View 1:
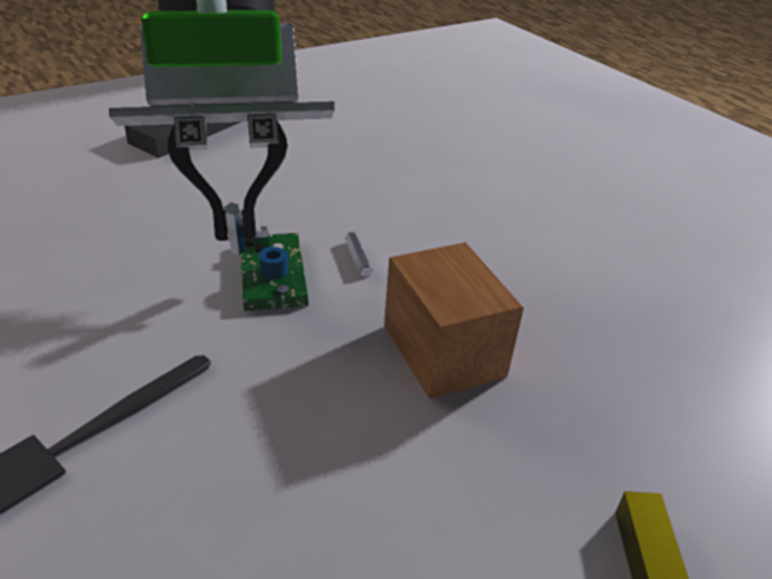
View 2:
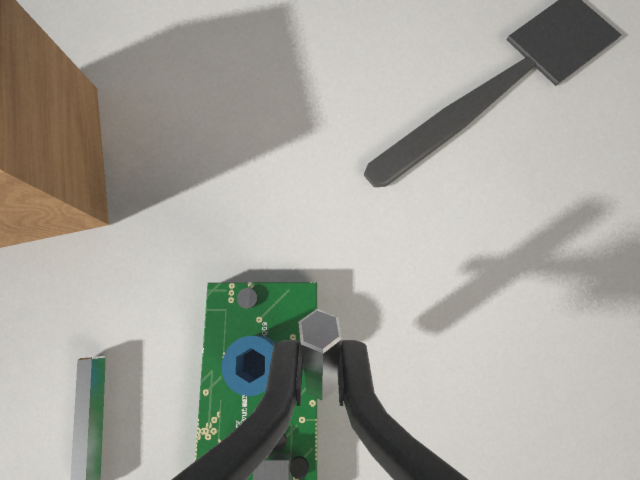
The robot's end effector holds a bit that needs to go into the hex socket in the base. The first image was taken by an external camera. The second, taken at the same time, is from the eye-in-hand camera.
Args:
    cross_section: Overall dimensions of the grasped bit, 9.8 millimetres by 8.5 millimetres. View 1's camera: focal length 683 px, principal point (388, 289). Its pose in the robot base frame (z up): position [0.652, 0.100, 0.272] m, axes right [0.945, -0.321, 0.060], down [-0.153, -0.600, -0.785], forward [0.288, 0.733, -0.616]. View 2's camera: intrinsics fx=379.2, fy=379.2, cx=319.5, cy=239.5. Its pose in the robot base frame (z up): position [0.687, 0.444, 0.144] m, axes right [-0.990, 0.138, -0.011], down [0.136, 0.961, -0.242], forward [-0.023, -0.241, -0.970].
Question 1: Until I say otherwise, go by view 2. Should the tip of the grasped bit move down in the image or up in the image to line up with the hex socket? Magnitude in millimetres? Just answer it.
up, 5.1 mm
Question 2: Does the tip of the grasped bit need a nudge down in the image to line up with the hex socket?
no
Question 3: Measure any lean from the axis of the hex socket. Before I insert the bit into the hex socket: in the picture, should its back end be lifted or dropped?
Dropped
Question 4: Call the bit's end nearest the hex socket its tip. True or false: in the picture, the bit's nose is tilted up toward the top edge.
False
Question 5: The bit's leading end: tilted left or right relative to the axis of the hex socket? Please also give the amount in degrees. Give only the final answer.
left, 1°
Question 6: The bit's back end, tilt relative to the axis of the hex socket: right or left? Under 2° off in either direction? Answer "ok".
ok
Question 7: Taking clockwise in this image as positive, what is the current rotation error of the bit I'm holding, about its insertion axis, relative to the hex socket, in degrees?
-8°
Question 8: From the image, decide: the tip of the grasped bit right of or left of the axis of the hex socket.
right
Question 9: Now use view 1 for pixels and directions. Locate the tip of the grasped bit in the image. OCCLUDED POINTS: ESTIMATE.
(237, 249)
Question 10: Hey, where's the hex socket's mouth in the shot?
(273, 254)
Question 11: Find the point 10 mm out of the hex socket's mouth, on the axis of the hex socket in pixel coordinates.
(272, 241)
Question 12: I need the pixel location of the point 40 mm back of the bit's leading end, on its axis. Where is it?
(232, 210)
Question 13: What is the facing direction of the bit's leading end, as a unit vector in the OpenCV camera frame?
[-0.11, 0.51, 0.85]
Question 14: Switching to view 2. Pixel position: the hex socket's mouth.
(250, 365)
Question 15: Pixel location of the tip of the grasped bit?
(320, 383)
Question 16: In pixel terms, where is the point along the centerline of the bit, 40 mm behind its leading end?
(320, 333)
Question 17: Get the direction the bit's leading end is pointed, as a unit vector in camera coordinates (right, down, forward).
[0.00, 0.58, 0.82]
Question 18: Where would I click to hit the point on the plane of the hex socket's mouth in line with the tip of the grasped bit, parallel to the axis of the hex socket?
(320, 383)
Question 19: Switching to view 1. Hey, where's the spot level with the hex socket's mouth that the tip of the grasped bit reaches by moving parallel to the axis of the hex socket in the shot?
(238, 252)
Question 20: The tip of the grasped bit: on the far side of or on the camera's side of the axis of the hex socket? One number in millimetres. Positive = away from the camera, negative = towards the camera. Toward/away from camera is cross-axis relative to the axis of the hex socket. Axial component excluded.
+5.1
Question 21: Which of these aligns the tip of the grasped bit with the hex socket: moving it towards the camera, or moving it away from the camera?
towards
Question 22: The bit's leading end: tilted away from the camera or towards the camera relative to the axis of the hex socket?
away
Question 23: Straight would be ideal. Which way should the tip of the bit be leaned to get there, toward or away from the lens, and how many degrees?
Toward the lens, 21°
